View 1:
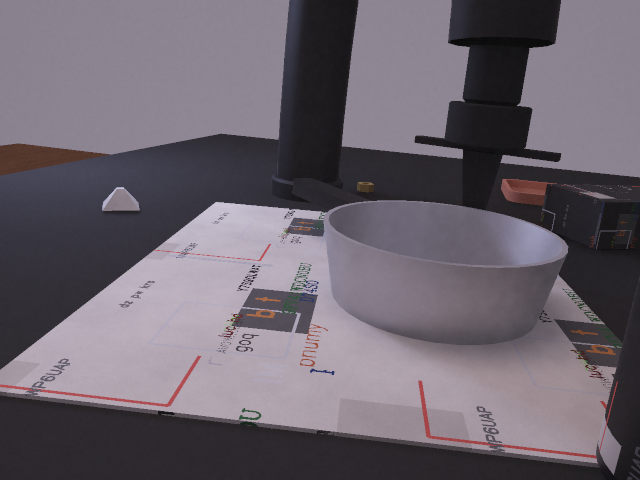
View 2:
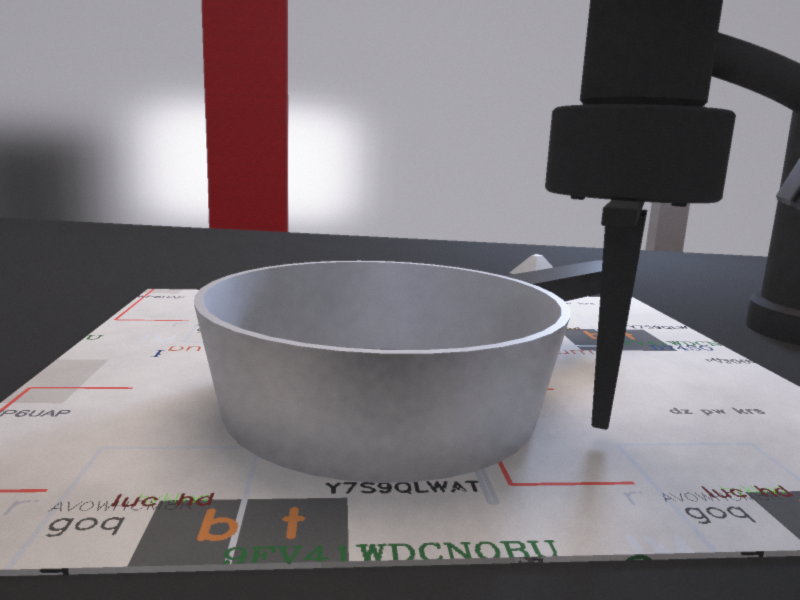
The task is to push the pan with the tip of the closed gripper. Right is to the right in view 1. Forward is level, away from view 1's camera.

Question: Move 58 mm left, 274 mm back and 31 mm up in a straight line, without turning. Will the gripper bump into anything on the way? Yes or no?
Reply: Yes
